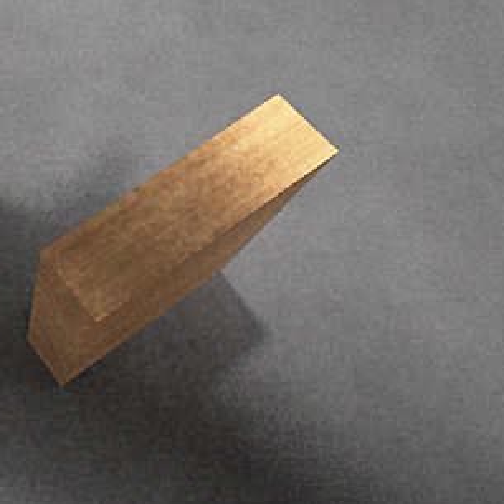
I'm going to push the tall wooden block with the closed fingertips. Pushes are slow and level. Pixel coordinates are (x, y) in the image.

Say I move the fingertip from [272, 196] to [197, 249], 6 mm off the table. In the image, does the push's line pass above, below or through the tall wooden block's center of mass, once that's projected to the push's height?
Through it

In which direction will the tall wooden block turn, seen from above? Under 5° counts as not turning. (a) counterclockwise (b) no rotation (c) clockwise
b
